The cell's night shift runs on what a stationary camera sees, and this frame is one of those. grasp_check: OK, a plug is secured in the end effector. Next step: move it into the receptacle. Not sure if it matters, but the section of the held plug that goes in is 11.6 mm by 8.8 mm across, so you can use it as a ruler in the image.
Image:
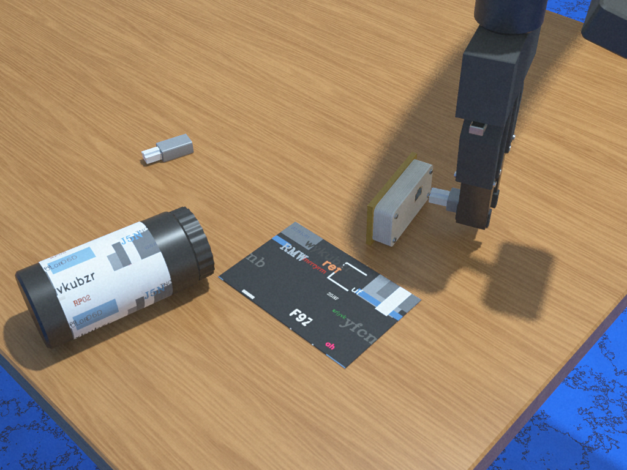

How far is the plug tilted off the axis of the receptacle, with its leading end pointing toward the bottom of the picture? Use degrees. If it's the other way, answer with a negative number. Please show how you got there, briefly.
Leading end at [430, 194]
20 mm back along its center line: [454, 200]
If it were straight, that would be at [453, 202]
The difference has a component of 2.8 px toward the top of the picture
At about 1.25 px/mm, that's 2.8 / 1.25 = 2.2 mm
Its back end leans asin(2.2 / 20) = 6° that way, so its leading end points toward the bottom of the picture
Answer: 6
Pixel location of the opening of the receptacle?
[418, 194]
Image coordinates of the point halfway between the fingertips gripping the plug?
[476, 211]
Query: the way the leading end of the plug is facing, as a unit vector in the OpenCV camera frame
[-0.94, -0.23, 0.26]
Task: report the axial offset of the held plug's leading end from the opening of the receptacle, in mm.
10.3
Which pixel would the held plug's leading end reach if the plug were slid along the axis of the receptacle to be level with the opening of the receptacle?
[418, 190]
